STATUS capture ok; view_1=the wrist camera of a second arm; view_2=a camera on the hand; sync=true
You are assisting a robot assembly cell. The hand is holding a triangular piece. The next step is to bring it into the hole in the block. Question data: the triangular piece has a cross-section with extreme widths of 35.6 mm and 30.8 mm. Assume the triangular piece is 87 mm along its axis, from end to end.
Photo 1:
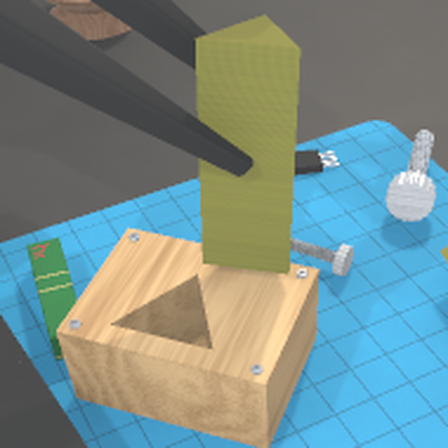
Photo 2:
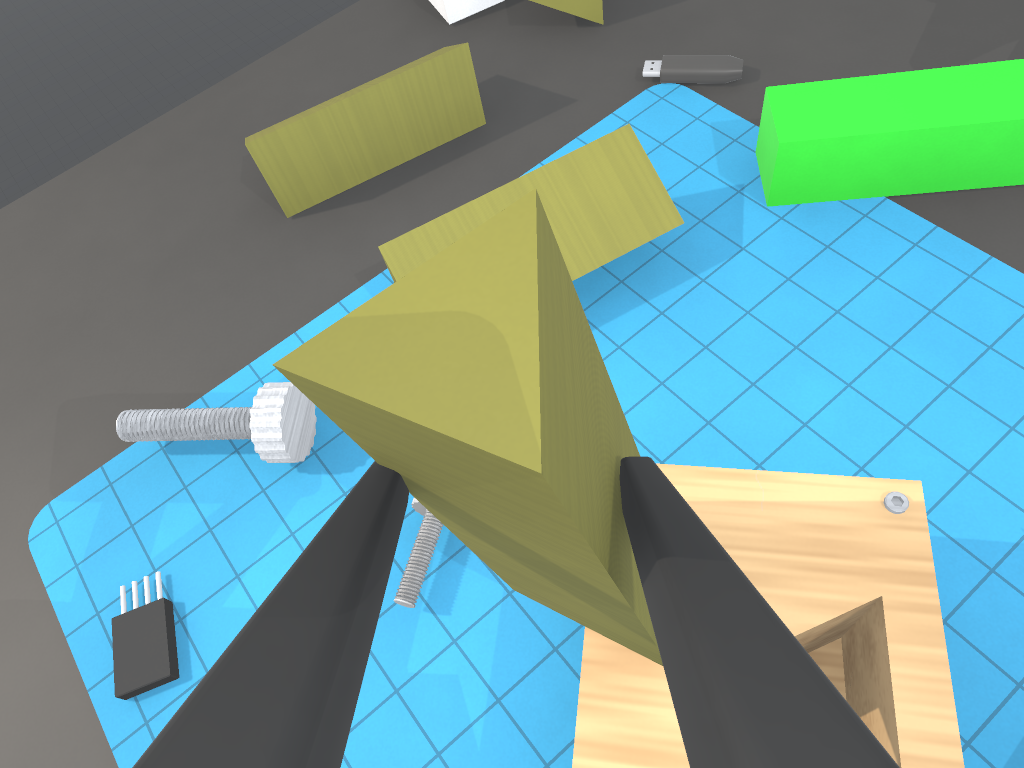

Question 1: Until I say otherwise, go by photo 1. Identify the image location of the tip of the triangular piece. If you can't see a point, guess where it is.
[250, 255]
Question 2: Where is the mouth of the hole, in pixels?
[173, 315]
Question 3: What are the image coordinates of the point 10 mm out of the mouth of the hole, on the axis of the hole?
[170, 296]
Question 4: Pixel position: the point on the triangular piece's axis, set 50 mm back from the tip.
[252, 138]
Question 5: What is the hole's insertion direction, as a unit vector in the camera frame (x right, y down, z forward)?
[0.02, 0.62, 0.79]
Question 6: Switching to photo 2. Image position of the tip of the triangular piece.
[611, 580]
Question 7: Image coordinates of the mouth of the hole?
[820, 708]
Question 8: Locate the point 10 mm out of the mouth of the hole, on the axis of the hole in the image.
[832, 700]
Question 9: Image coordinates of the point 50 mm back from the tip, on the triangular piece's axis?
[542, 477]
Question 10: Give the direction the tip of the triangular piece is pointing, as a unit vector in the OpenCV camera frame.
[0.31, 0.51, 0.80]
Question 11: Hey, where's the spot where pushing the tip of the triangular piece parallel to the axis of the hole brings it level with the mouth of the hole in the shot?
[612, 585]
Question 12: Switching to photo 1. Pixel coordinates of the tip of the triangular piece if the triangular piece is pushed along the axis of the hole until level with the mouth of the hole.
[251, 262]
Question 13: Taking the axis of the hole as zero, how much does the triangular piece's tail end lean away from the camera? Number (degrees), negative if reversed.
9
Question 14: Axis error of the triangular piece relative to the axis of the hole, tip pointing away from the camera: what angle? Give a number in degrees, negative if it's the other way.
-9
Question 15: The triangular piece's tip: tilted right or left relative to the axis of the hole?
left
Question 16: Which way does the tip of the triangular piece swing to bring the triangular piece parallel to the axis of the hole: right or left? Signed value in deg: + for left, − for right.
-3
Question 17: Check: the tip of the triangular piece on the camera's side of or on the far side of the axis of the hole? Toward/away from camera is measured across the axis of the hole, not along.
far side
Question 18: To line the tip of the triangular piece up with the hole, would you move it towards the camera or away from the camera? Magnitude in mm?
towards, 27 mm
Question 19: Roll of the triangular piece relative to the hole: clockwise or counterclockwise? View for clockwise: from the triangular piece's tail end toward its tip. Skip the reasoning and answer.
counterclockwise
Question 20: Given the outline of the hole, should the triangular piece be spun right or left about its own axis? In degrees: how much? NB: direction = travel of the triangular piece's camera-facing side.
left, 8°
